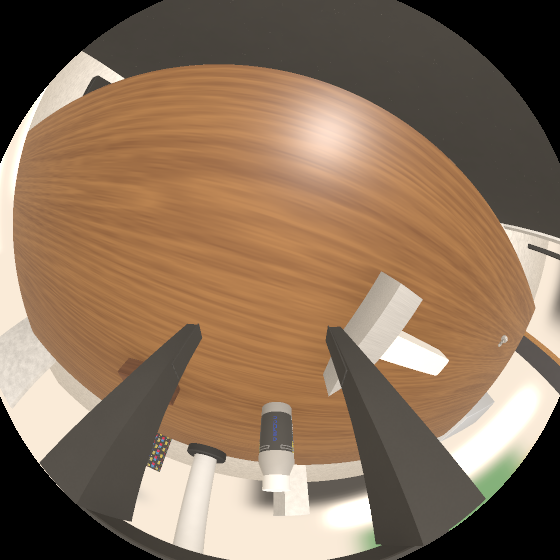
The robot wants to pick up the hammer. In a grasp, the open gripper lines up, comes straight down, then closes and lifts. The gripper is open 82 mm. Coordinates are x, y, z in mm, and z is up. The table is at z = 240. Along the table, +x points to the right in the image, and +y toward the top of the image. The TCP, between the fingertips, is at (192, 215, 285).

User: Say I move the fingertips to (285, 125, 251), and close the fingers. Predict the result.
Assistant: It swings in the fingers, since they grip too far from its center of mass.
